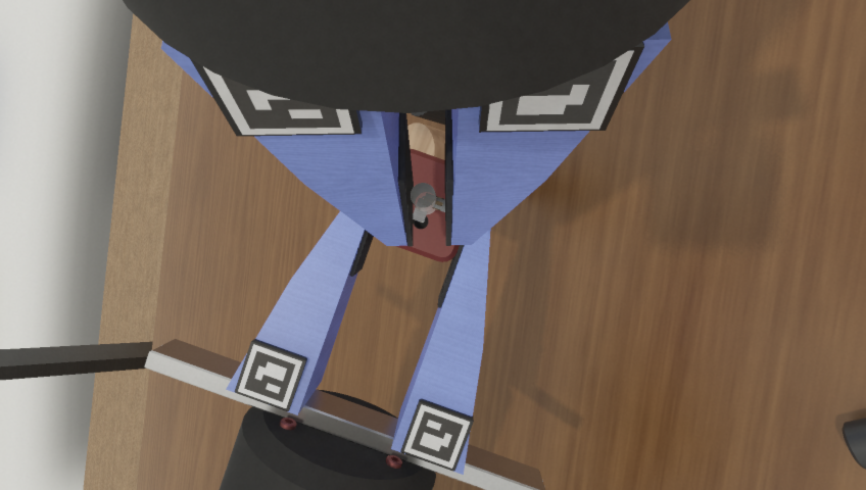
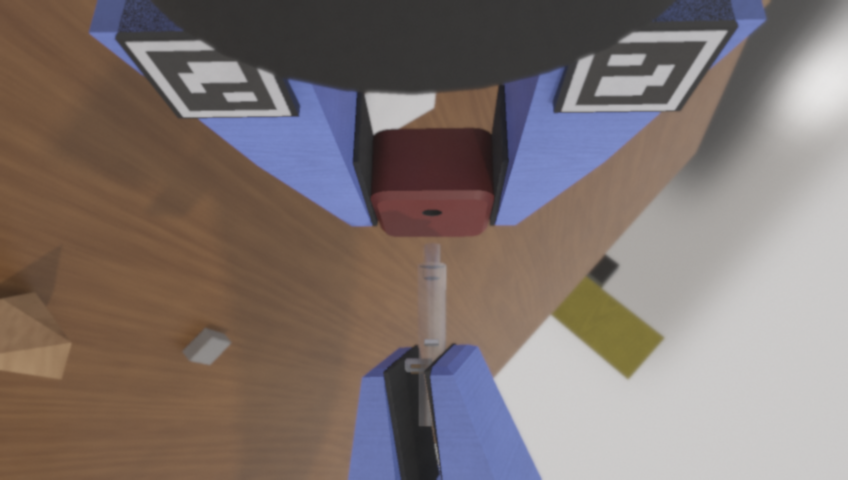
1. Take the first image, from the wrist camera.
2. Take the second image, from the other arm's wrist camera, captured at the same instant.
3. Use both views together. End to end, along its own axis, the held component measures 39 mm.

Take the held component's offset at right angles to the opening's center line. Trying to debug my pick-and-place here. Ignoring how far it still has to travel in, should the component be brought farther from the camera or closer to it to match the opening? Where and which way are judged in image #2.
Closer

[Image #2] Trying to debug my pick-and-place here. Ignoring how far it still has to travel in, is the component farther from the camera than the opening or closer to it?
Farther
